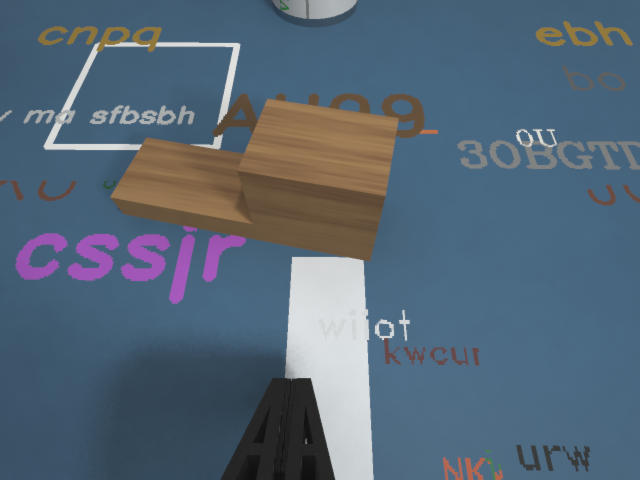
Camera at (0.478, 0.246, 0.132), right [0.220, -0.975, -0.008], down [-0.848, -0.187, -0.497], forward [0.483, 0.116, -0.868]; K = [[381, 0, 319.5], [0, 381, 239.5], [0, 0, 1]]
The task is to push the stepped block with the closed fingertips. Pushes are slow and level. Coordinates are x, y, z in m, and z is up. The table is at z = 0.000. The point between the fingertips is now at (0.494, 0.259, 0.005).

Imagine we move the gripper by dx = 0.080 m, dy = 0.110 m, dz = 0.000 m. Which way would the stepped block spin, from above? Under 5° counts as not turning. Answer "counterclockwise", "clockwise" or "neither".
clockwise

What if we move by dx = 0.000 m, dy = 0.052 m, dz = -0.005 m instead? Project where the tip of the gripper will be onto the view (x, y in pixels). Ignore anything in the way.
(144, 357)

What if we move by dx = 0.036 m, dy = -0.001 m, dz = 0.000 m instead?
(320, 287)
